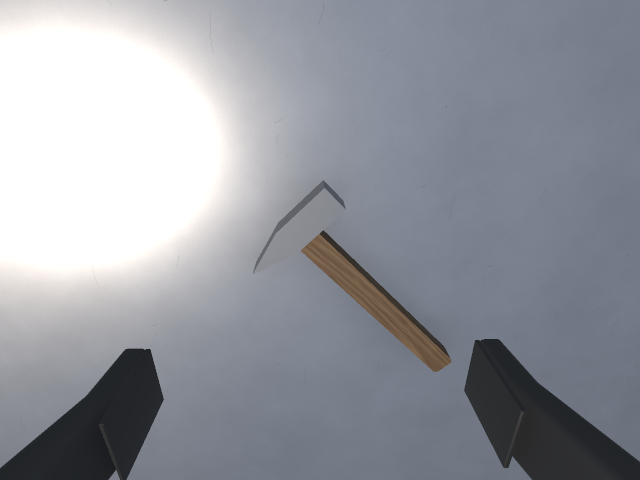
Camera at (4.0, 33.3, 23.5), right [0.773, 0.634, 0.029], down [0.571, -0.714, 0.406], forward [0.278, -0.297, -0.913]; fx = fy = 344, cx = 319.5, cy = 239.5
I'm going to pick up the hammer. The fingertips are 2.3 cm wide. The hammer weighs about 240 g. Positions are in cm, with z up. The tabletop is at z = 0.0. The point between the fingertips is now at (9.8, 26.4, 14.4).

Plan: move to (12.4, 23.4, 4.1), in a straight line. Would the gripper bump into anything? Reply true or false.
false
